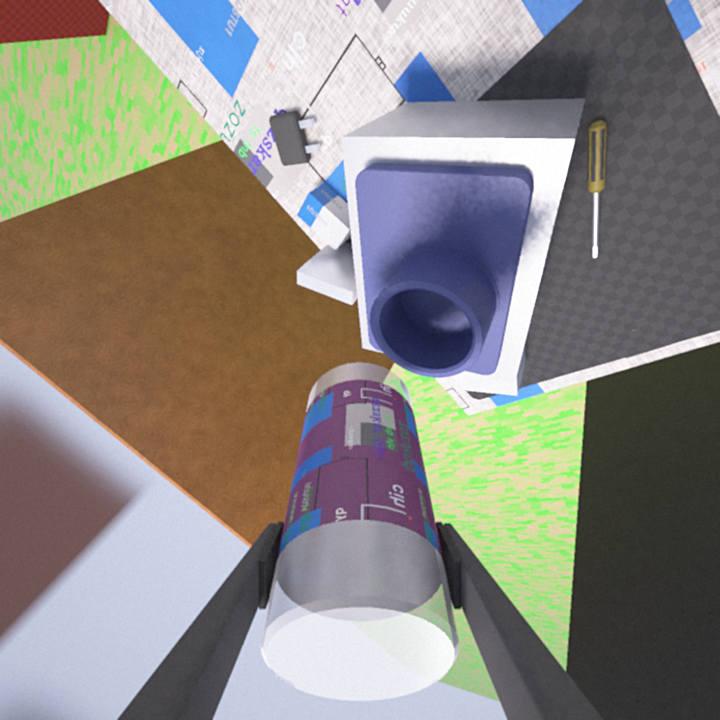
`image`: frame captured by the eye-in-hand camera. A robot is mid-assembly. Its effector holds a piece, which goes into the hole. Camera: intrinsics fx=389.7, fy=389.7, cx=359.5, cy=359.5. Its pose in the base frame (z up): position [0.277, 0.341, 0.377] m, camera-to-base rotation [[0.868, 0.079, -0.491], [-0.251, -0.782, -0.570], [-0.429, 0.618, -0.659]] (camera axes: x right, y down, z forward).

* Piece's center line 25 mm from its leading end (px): (359, 432)
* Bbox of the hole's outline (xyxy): [378, 290, 472, 371]
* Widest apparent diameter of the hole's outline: 98 px
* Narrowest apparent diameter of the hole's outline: 75 px
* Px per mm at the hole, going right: 1.5
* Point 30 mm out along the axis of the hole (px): (406, 362)
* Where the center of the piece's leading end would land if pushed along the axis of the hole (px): (394, 349)
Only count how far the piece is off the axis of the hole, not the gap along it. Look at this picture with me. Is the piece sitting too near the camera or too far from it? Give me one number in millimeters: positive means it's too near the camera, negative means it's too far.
-25 mm
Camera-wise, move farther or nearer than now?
Nearer
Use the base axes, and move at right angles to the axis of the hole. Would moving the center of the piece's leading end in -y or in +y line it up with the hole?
+y
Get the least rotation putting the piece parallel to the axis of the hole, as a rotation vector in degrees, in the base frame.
[7, -28, 0]
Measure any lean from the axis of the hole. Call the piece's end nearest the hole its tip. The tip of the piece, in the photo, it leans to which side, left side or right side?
left
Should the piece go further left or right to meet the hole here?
right
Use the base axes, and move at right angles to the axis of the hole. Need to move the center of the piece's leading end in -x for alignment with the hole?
No
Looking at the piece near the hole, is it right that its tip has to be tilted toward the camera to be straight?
Yes
